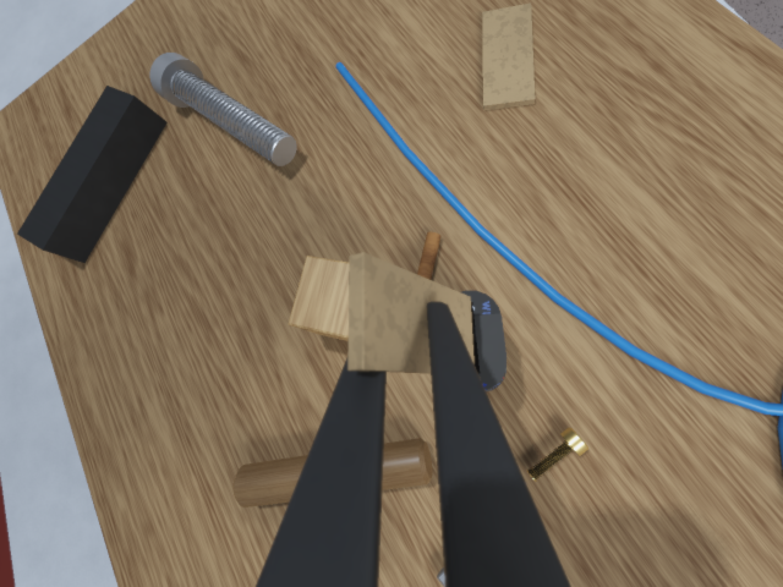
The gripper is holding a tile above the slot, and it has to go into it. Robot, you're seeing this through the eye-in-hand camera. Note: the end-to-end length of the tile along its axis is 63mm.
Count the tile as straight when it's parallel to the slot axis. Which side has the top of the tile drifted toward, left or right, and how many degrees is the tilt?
Left, 19°

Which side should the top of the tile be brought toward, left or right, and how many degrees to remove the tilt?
Right, 19°

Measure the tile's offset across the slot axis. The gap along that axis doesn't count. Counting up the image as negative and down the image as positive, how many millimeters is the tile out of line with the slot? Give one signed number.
+1.0 mm

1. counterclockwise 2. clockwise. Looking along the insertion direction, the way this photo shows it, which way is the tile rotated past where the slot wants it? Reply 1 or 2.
2
